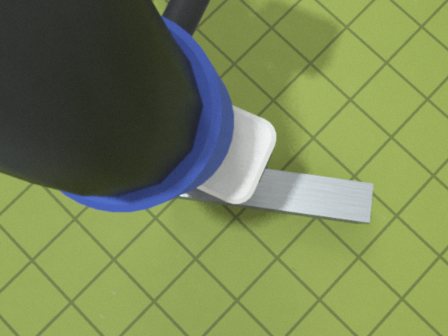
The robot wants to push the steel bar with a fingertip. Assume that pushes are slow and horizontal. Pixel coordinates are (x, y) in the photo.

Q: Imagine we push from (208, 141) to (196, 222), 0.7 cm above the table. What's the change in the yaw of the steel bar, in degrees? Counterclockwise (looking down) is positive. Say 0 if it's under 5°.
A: 38
